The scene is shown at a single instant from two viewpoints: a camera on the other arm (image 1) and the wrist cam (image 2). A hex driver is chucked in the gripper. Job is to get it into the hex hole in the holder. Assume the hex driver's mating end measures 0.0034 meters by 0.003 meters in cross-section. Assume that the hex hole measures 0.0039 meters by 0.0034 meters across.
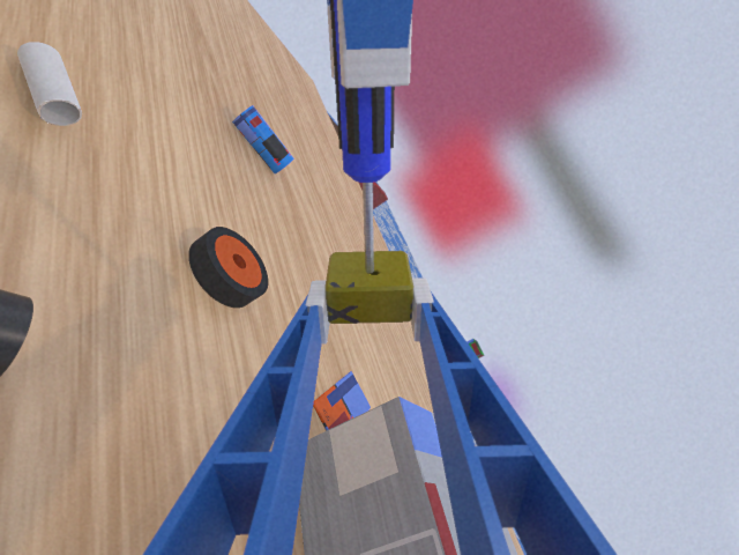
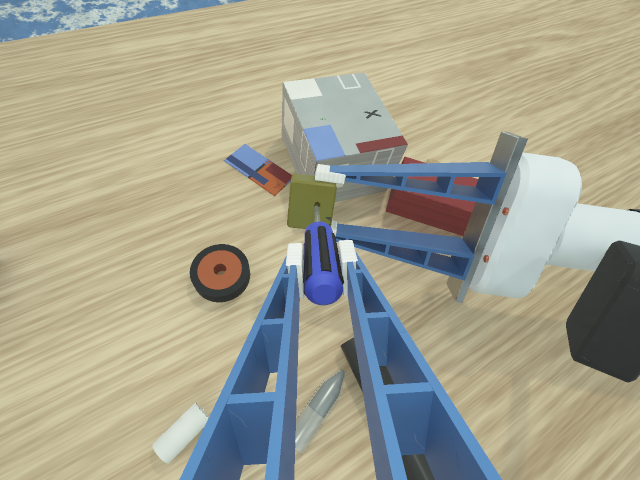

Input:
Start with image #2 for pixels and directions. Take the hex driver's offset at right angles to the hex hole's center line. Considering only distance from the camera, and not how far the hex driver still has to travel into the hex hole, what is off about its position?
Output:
It is too far from the camera
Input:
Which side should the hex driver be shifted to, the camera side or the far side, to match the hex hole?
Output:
The camera side, 1.7 mm.
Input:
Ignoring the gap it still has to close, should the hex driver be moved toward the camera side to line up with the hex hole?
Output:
Yes
